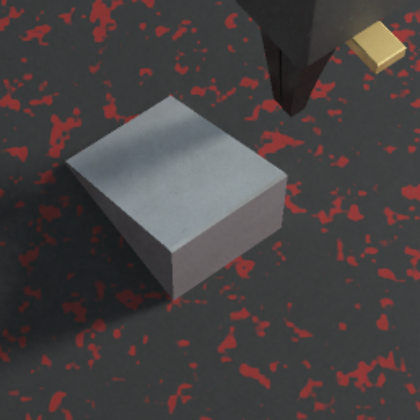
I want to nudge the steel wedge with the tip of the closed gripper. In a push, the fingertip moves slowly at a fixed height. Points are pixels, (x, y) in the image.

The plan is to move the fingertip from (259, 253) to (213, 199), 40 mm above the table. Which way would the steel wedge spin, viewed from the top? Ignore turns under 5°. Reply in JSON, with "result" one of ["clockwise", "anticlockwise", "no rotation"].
{"result": "no rotation"}
